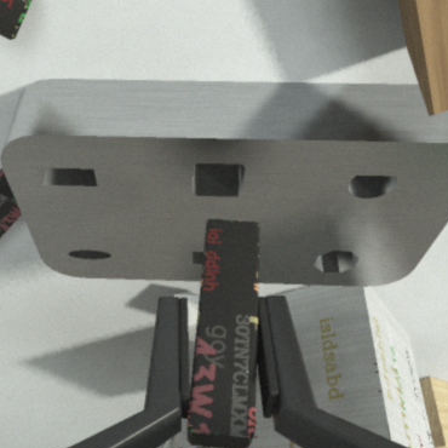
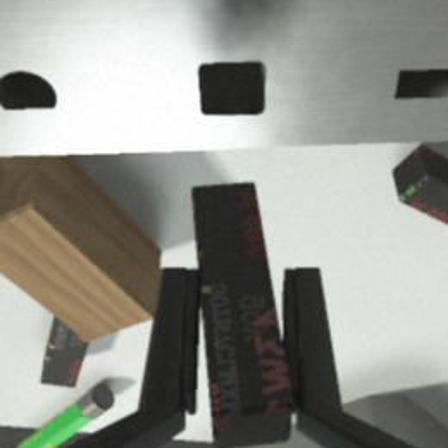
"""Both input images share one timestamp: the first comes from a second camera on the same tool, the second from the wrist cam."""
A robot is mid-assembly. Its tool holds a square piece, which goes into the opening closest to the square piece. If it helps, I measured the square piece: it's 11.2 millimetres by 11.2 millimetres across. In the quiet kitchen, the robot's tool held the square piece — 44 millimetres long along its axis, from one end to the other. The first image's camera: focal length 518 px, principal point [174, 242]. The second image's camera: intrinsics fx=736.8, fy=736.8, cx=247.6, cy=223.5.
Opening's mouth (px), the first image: [218, 180]
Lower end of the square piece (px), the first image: [231, 233]
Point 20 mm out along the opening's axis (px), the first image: [218, 246]
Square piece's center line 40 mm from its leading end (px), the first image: [220, 419]
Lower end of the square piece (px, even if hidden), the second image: [223, 203]
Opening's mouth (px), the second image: [232, 89]
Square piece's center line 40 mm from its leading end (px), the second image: [249, 406]
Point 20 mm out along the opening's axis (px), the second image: [236, 162]
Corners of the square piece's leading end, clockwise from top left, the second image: [195, 186], [250, 181], [250, 218], [197, 223]
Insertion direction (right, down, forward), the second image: [-0.05, -0.74, 0.67]
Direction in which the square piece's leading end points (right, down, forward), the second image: [-0.11, -0.74, 0.66]
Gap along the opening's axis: 22 mm
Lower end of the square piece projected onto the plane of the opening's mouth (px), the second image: [220, 123]
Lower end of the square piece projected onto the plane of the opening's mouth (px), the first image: [230, 159]

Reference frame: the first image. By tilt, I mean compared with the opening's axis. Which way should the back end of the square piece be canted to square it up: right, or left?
It should be canted right.

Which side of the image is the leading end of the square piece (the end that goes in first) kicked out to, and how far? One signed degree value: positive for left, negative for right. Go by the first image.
-4°

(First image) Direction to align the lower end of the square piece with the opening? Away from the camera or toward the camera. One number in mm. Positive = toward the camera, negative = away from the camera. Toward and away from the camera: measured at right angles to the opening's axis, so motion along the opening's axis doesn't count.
-8

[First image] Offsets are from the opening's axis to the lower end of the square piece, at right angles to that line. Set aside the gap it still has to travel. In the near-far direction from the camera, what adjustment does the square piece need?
Move it farther from the camera.
